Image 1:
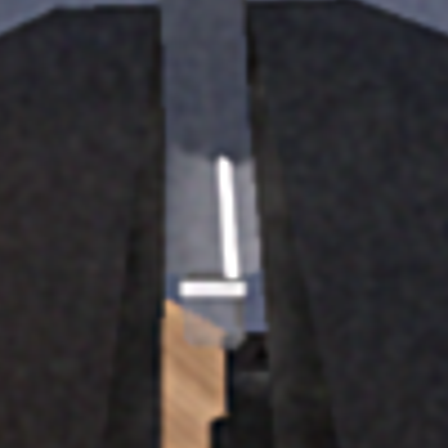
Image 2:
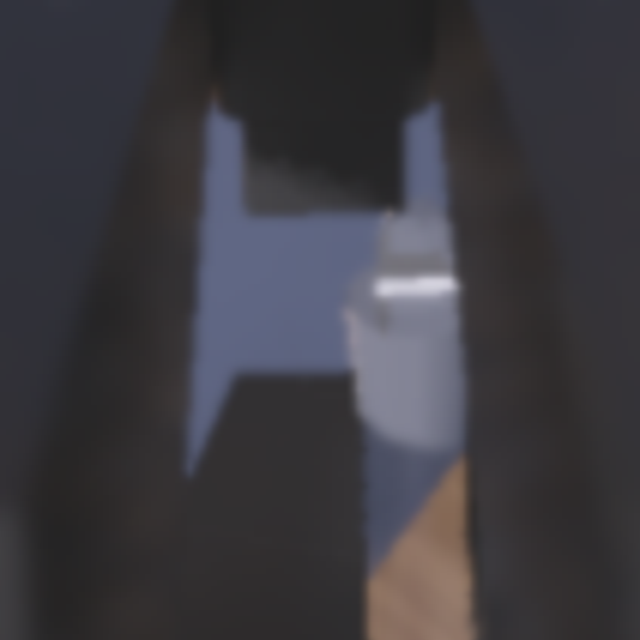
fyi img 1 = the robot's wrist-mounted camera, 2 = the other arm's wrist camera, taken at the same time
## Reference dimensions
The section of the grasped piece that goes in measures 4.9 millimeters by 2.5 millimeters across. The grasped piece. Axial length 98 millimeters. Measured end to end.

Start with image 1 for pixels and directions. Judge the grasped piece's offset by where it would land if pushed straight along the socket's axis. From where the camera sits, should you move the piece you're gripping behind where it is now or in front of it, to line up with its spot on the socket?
Behind
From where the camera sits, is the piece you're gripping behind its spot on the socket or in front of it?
In front
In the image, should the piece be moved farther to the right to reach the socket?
Yes
